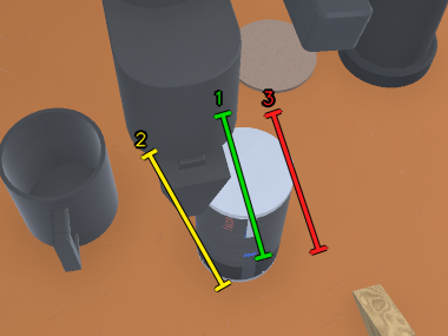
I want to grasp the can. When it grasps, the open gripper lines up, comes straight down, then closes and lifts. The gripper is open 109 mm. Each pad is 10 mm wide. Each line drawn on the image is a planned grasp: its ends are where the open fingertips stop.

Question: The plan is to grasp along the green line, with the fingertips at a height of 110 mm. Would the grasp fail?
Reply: No.
